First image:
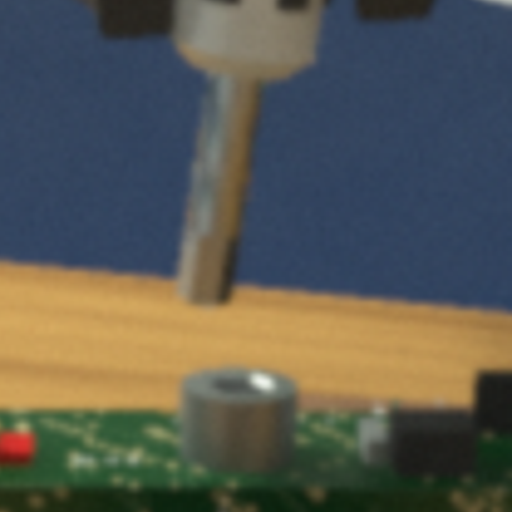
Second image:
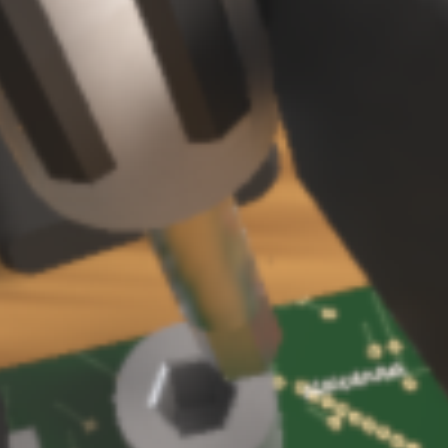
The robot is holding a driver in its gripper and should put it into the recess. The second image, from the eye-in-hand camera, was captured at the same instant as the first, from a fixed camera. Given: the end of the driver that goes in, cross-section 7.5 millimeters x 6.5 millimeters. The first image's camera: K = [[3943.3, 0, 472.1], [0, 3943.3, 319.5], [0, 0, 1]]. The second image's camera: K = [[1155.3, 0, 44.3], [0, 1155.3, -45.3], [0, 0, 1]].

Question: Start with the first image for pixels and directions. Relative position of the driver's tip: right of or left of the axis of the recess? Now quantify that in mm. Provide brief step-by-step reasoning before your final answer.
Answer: Lower end at (203, 301), recess at (239, 384)
Gap along the axis ≈ 10.9 mm
Pushed straight in, it lands at (200, 379)
Its miss has a component of 39.5 px left
Scale that way ≈ 7.44 px/mm
Offset = 39.5 / 7.44 = 5.3 mm
Answer: Left, 5.3 mm
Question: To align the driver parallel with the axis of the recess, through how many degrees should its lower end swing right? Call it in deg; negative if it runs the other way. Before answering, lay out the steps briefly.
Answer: Lower end at (203, 301)
30 mm back along its center line: (236, 84)
If it were straight, that would be at (210, 82)
The difference has a component of 25.7 px right
At about 7.58 px/mm, that's 25.7 / 7.58 = 3.4 mm
Its tail end leans asin(3.4 / 30) = 7° that way, so its lower end points left
Answer: 7
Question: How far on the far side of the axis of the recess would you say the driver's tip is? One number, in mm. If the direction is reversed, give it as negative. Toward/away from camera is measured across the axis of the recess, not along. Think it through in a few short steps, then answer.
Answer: The first image: lower end at (203, 301), recess at (239, 384)
The second image: lower end at (242, 346), recess at (194, 394)
Let g be the gap along the axis, d the offset away from the first image's camera, and s the offset to the right in the first image
s ≈ -5.3 mm
In the first image it looks 10.9 mm out along the axis: 0.96 g + 0.29 d = 10.9
In the second image it looks 3.1 mm out along the axis: 0.45 g - 0.89 d + 0.06 s = 3.1
Solving: g = 10.9 mm, d = 1.6 mm
Answer: 1.6
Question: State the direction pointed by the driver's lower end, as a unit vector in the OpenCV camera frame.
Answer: [-0.16, 0.96, 0.25]
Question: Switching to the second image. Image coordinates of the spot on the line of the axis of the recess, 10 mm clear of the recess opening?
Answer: (182, 343)
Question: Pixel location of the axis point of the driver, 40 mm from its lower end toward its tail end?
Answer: (129, 70)
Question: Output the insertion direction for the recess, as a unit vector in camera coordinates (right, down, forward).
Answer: [0.20, 0.73, 0.66]
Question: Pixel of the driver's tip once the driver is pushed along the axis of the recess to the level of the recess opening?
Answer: (251, 403)
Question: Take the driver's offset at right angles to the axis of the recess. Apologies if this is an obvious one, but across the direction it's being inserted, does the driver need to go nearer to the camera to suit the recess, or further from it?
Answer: further
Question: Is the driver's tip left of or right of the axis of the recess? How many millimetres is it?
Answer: Right, 5.3 mm
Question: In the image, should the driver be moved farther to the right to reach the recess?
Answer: No
